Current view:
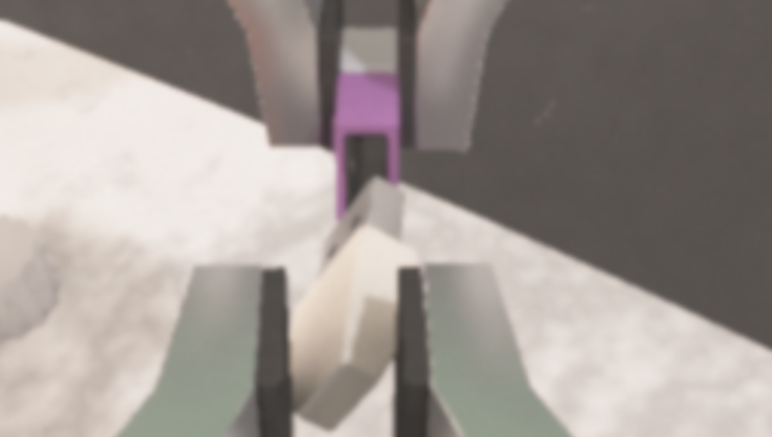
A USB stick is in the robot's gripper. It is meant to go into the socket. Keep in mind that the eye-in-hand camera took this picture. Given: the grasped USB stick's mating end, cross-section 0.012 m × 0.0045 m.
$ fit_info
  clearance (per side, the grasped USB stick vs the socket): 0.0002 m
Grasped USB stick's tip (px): (364, 216)
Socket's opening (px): (366, 175)
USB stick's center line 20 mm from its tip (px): (347, 329)
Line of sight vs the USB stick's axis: 38°
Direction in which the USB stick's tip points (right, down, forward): [0.12, -0.70, 0.70]
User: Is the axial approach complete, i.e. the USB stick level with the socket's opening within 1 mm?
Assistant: No
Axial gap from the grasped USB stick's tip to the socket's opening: 11.3 mm
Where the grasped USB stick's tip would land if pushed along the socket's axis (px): (366, 162)
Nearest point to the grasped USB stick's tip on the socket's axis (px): (364, 229)
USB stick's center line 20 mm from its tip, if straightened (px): (360, 329)
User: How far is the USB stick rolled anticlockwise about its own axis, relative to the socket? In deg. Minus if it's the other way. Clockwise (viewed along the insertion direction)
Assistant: -31
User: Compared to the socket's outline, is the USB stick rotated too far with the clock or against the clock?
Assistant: with
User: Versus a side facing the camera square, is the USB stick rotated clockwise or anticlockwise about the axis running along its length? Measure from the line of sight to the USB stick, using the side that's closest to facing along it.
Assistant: Clockwise
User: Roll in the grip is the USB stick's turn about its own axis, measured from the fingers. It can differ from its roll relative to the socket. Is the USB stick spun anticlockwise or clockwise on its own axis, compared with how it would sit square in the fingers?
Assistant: Clockwise
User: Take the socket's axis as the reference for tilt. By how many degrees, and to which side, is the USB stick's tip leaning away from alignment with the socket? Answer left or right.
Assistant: 4 degrees, right
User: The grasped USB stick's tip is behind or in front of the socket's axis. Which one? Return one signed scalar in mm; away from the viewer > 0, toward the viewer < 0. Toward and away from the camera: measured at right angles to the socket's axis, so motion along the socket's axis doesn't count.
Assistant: -2.0
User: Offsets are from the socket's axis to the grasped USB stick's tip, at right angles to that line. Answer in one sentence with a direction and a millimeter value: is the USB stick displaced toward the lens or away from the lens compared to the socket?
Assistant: It is displaced 2.0 mm toward the lens.
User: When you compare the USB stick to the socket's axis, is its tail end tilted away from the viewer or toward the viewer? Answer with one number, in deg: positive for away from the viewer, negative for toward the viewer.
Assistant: 0
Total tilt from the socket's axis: 4°
